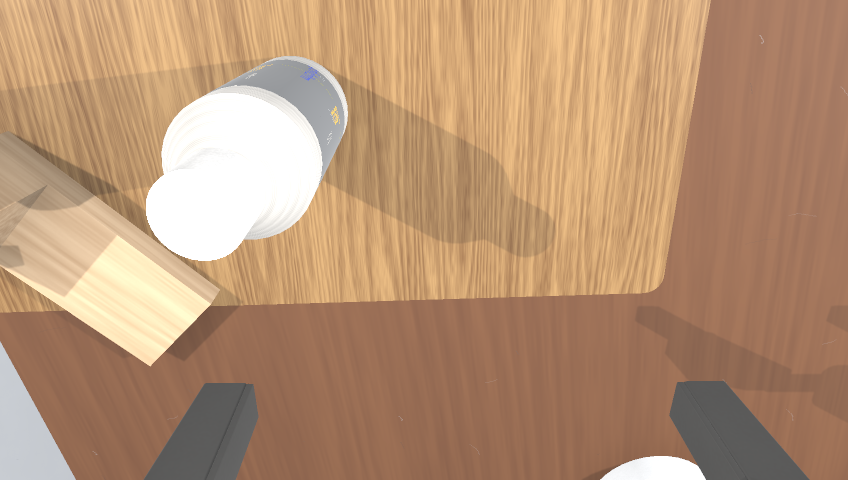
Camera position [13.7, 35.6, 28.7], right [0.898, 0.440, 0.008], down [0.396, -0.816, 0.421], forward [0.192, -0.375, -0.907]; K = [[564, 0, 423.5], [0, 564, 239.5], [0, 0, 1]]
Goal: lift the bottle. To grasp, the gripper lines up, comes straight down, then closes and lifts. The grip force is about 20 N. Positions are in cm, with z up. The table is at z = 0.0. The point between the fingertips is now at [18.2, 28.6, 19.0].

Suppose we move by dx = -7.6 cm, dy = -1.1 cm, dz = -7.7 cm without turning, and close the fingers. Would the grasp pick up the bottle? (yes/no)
yes
